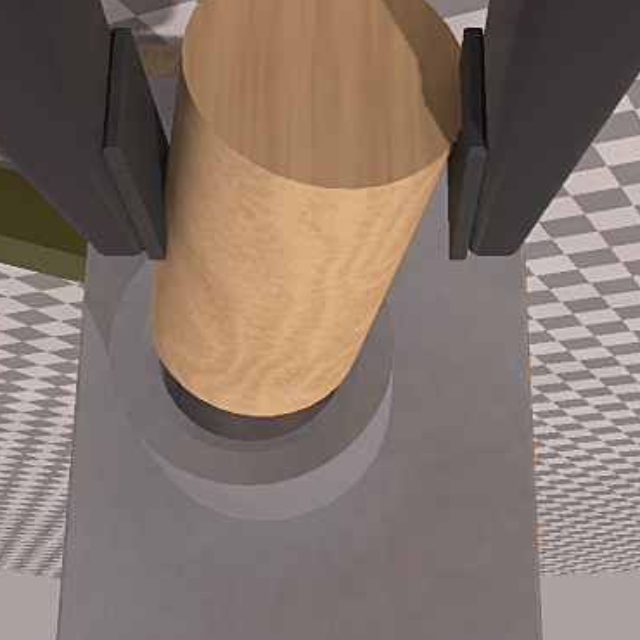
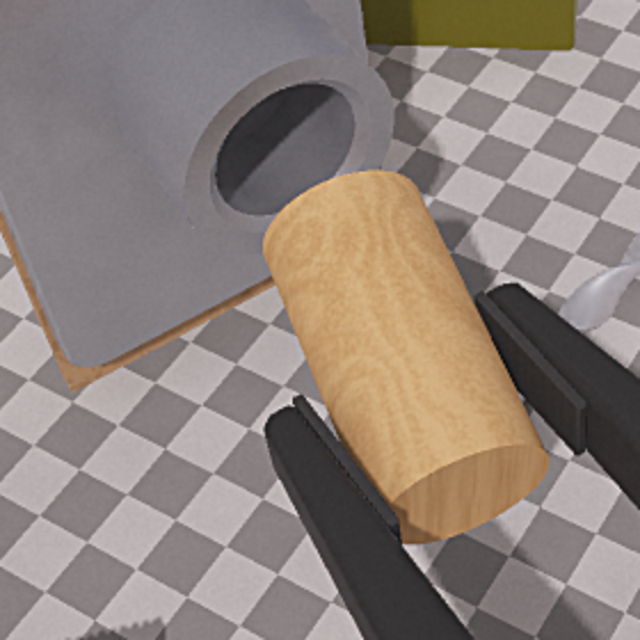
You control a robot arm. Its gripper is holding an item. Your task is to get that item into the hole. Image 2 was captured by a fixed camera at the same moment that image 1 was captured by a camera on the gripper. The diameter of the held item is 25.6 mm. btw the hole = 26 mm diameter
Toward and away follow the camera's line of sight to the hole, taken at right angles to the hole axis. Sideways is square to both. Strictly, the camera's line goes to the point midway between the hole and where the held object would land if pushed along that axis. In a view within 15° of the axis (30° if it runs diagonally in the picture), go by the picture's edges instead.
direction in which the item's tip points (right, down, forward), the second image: [-0.39, -0.78, 0.49]

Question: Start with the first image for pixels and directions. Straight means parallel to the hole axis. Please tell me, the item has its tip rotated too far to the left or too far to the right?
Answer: Too far to the left.

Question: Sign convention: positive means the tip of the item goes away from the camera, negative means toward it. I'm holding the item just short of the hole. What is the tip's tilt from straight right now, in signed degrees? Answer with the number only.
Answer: -6
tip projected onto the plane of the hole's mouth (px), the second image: x=277, y=151
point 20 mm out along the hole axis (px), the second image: x=357, y=231
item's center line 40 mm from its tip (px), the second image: x=442, y=446
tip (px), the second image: x=343, y=226
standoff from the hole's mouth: 20 mm
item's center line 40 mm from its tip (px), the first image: x=313, y=120
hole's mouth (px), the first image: x=251, y=344
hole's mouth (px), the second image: x=293, y=158
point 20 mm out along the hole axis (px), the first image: x=237, y=294
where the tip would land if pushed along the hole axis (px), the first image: x=269, y=365

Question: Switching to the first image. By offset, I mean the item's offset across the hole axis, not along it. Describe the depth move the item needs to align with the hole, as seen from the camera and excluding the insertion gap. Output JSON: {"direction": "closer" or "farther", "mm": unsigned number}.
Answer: {"direction": "farther", "mm": 4}

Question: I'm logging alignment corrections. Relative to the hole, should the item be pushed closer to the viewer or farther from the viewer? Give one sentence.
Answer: It should be pushed farther from the viewer.
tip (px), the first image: x=257, y=317

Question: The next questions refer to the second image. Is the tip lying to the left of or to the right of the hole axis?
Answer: left

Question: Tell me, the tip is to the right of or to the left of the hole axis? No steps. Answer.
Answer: left

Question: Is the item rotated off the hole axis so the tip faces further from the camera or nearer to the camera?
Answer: nearer

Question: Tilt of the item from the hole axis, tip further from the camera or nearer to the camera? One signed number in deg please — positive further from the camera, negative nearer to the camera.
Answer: -4

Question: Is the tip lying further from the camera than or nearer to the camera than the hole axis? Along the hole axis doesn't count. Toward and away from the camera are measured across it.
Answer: nearer

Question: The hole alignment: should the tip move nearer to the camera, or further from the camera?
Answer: further
